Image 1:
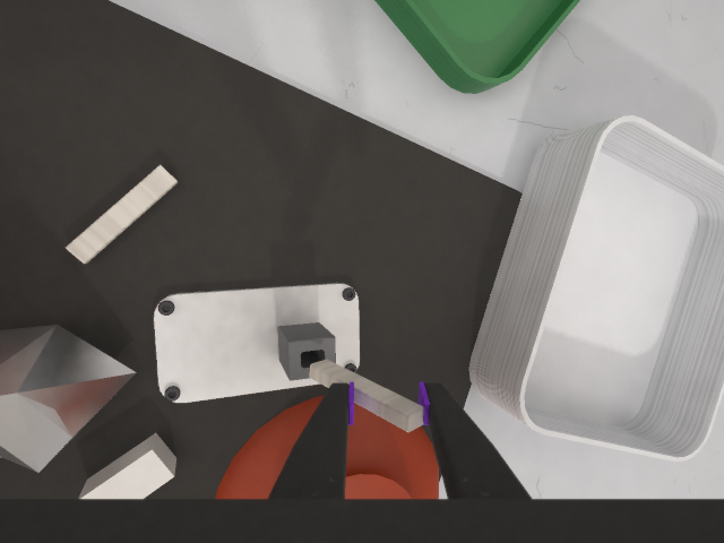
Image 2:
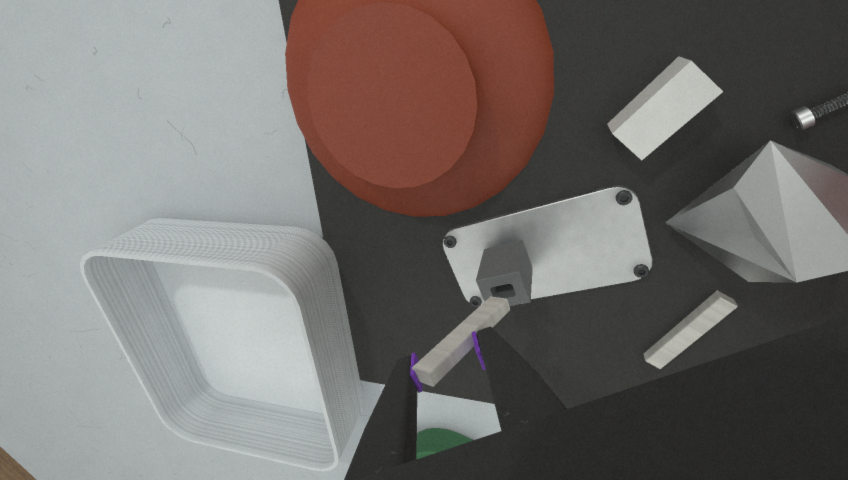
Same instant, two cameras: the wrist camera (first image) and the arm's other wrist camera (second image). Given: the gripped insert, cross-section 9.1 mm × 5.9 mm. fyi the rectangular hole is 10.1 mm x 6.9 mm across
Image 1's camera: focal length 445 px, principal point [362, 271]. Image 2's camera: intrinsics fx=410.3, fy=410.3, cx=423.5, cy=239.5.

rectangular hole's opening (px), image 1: [312, 358]
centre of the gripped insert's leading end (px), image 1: [318, 368]
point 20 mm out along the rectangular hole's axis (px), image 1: [325, 374]
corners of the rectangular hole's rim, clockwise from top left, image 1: [300, 352], [324, 349], [325, 365], [301, 368]
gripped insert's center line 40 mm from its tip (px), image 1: [397, 409]
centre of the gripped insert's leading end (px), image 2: [499, 303]
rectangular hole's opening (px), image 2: [502, 291]
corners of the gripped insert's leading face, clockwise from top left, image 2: [489, 296], [507, 298], [510, 311], [492, 308]
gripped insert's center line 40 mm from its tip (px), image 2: [437, 362]
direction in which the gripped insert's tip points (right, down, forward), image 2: [0.66, -0.42, 0.62]
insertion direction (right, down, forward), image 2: [0.25, -0.47, 0.84]
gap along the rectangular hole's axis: 10 mm
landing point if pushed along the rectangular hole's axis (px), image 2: [501, 290]
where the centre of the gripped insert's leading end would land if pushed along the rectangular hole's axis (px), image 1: [313, 361]

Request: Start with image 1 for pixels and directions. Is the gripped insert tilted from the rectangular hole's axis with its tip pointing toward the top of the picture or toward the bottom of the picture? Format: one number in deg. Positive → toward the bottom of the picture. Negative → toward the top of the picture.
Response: -6

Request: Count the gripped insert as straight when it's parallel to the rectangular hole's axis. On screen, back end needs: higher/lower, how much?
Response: Higher, 6°

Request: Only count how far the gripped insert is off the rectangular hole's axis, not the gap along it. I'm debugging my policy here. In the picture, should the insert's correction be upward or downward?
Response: Upward

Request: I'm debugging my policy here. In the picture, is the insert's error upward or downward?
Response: Downward

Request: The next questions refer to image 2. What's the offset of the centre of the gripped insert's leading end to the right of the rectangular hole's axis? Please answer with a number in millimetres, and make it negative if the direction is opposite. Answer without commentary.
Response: -1
